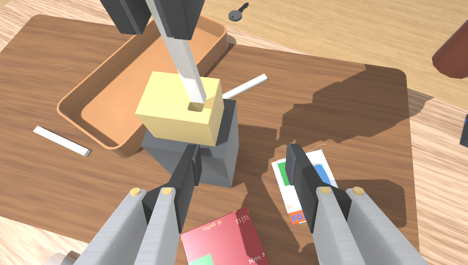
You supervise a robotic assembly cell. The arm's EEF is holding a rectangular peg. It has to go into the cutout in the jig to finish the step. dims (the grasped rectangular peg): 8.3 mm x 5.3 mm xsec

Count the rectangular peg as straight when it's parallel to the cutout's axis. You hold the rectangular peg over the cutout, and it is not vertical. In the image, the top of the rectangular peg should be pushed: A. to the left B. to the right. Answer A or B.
B
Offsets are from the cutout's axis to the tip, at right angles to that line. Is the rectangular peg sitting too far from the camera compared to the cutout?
No
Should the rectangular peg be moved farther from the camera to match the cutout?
Yes
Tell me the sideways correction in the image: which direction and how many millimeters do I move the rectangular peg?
Left, 3.3 mm
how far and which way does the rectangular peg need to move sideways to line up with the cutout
3.3 mm left
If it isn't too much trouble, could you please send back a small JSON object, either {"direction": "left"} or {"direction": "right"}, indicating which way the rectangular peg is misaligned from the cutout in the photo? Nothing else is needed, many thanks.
{"direction": "right"}
